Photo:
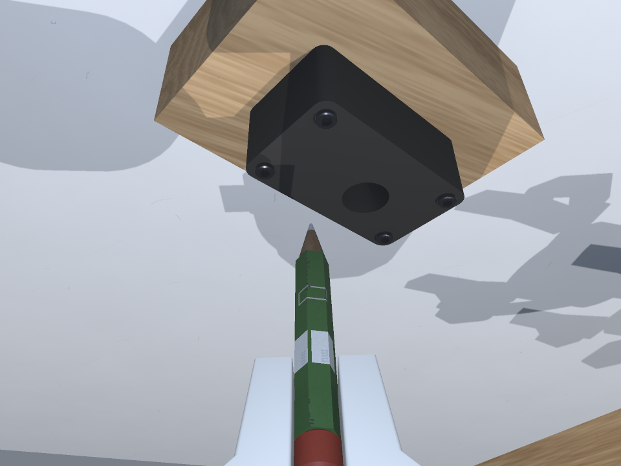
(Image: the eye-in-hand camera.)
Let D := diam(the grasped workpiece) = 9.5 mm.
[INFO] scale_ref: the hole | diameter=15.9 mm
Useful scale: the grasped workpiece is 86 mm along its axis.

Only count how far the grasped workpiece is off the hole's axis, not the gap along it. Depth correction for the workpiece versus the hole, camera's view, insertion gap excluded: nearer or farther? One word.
farther

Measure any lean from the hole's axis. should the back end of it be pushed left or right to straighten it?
left

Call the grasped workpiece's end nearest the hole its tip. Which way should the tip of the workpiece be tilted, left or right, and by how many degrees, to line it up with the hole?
Right, 2 degrees

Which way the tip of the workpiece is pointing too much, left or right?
It points too much to the left.

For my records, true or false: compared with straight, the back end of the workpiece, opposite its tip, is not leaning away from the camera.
True

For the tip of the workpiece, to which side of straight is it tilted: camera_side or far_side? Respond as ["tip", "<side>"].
["tip", "far_side"]

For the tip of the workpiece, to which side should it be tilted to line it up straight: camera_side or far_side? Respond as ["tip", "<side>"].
["tip", "camera_side"]

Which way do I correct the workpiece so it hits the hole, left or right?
right

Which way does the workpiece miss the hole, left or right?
left

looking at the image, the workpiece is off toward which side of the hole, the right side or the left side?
the left side
